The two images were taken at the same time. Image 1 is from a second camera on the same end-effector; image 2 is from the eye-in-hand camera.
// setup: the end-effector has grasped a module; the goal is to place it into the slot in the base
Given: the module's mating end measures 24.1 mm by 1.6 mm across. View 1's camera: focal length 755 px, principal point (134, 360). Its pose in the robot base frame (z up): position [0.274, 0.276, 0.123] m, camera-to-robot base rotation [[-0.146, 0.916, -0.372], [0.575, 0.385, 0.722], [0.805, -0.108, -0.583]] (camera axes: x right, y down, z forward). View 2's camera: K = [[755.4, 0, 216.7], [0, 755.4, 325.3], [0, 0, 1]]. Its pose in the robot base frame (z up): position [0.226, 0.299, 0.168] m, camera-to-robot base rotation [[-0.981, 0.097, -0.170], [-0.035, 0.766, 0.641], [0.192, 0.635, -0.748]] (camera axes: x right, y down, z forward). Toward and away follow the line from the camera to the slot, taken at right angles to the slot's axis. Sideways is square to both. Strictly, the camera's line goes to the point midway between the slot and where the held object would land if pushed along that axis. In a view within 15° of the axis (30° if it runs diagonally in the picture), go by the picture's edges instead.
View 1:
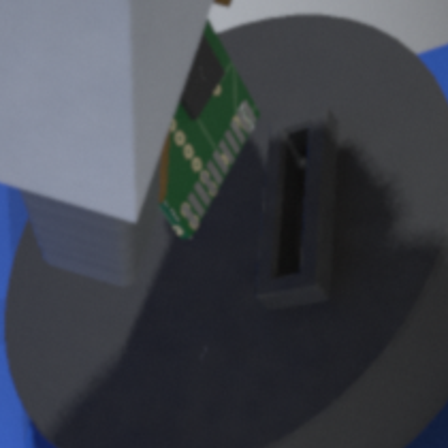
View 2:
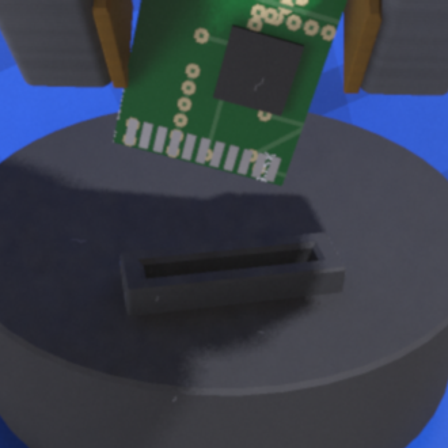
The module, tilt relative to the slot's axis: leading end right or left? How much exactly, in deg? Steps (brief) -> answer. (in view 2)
Leading end at (198, 162)
20 mm back along its center line: (238, 17)
If it were straight, that would be at (198, 14)
The difference has a component of 40.0 px right
At about 8.13 px/mm, that's 40.0 / 8.13 = 4.9 mm
Its rear end leans asin(4.9 / 20) = 14° that way, so its leading end points left
Answer: 14 degrees left
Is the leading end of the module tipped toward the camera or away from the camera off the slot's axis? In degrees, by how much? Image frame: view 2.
3 degrees toward
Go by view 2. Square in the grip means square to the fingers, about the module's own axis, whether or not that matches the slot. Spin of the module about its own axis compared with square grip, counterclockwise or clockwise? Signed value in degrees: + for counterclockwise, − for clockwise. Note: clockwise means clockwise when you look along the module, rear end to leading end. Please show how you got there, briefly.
Across its leading end, its midline runs from (113, 140) to (281, 184)
Square in the fingers, that would run from (113, 140) to (281, 184)
So it's rolled about 0°
Answer: 0
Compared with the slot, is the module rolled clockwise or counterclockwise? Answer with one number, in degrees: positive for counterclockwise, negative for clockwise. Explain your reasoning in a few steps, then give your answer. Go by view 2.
Across its leading end, its midline runs from (113, 140) to (281, 184)
Matched to the slot, that would run from (113, 149) to (278, 175)
So it's rolled about 13° clockwise
Answer: -13
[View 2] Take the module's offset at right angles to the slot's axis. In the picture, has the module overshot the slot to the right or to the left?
It has overshot to the left.
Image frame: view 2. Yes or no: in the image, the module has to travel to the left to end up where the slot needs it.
No
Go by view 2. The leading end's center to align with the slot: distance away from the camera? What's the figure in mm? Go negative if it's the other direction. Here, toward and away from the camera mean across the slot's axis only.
-2.3
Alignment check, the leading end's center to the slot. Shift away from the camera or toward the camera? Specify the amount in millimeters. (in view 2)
2.3 mm toward
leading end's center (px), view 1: (223, 174)
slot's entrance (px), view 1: (291, 197)
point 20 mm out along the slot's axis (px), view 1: (227, 120)
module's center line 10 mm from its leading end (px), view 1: (188, 119)
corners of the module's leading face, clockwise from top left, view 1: (252, 116), (261, 115), (191, 239), (182, 239)
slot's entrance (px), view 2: (232, 259)
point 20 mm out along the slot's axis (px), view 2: (235, 135)
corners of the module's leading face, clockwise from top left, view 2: (114, 138), (281, 181), (281, 186), (112, 142)
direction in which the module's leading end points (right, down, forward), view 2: [-0.26, 0.77, 0.58]
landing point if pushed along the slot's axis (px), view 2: (199, 250)
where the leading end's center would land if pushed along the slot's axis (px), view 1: (270, 226)
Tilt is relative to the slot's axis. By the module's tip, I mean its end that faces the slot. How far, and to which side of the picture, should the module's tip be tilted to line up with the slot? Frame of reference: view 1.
8° to the right
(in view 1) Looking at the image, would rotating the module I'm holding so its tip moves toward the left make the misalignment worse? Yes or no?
Yes
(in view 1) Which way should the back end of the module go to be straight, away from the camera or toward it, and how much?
Toward the camera, 12 degrees.
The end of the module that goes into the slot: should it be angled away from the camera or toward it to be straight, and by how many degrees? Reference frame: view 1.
Away from the camera, 12°
